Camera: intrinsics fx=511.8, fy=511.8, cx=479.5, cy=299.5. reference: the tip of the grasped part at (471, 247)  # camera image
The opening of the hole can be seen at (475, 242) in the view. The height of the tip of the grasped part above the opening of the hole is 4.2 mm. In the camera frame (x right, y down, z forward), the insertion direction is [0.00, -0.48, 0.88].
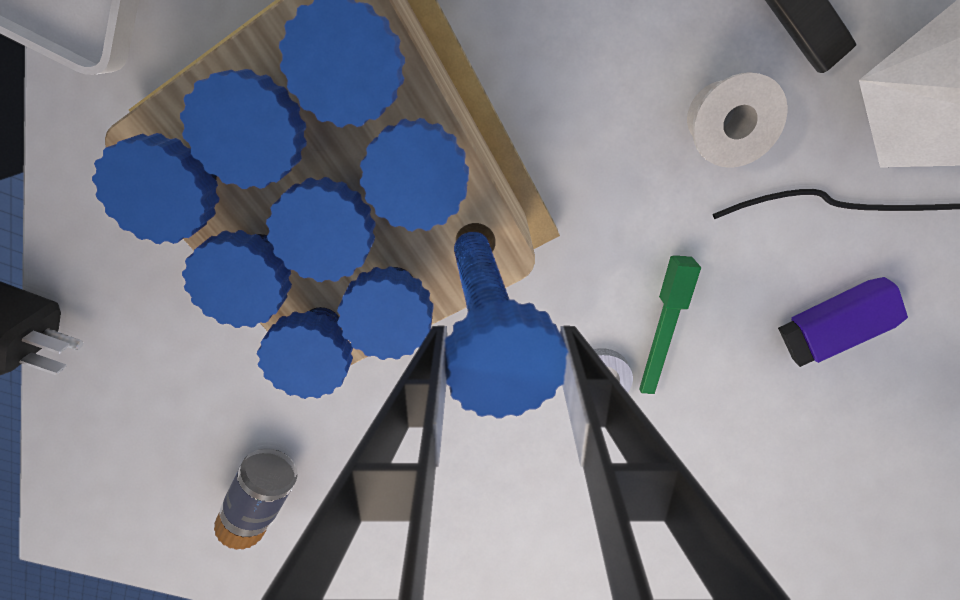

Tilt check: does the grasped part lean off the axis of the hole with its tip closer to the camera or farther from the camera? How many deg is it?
5.1° closer

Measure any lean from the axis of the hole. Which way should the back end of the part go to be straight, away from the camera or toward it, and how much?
Toward the camera, 5.1 degrees.

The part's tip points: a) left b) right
a
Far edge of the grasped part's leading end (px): (470, 262)
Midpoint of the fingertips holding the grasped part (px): (503, 344)
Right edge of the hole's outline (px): (495, 242)
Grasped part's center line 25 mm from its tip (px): (483, 288)
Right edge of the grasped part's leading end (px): (488, 246)
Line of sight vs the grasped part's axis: 29.4°
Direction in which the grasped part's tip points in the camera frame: [-0.15, -0.56, 0.82]
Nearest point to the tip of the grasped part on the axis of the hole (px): (475, 247)
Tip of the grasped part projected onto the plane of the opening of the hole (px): (471, 242)
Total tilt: 10.4°
